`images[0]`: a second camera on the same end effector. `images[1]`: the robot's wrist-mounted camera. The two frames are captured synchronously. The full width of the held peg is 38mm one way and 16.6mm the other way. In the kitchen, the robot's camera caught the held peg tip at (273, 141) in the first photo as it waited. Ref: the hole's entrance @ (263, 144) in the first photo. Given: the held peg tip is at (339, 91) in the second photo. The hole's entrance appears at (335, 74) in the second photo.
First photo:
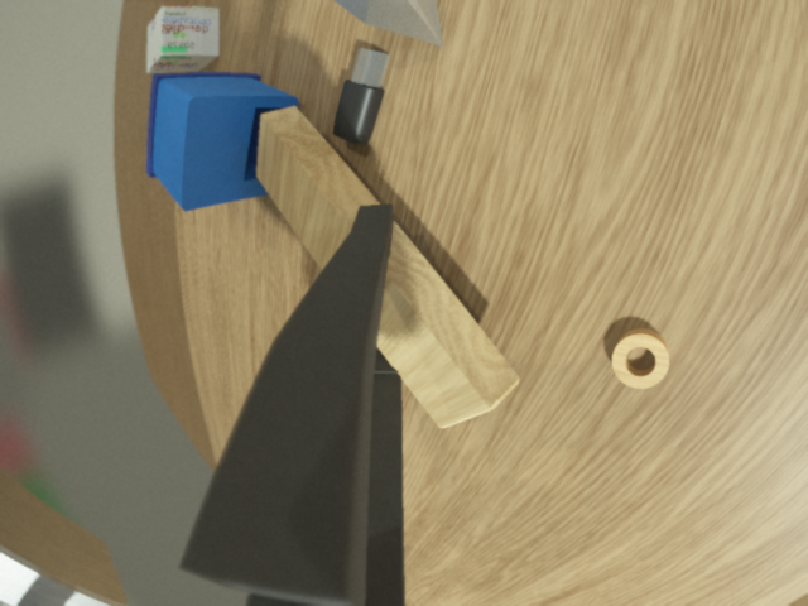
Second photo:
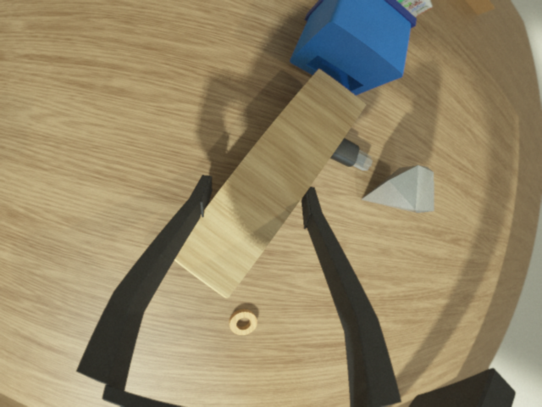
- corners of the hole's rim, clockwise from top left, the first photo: (255, 107), (285, 107), (271, 176), (243, 181)
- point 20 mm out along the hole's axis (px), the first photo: (285, 158)
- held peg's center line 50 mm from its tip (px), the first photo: (328, 214)
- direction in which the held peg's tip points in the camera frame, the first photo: [-0.60, -0.78, 0.18]
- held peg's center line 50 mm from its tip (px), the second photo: (298, 144)
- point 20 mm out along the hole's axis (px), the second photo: (327, 97)
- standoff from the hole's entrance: 11.7 mm
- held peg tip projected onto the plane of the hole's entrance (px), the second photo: (343, 77)
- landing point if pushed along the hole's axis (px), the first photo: (261, 133)

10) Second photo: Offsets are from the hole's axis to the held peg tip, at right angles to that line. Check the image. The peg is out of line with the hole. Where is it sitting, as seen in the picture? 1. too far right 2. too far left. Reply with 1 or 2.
1

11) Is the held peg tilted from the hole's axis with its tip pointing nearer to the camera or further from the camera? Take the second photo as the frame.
further

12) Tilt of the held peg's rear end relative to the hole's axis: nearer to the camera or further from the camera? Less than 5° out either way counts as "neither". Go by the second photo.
nearer

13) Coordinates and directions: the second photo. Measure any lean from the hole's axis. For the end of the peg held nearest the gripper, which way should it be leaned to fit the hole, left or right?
right

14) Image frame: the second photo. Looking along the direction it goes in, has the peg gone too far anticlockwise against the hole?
Yes
